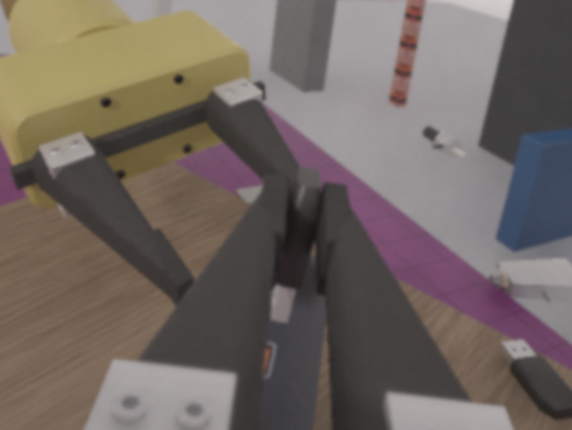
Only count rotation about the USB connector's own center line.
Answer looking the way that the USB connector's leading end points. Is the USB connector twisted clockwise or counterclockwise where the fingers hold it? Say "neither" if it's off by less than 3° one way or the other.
neither
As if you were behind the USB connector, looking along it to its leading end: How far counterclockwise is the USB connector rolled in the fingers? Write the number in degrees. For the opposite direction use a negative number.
0
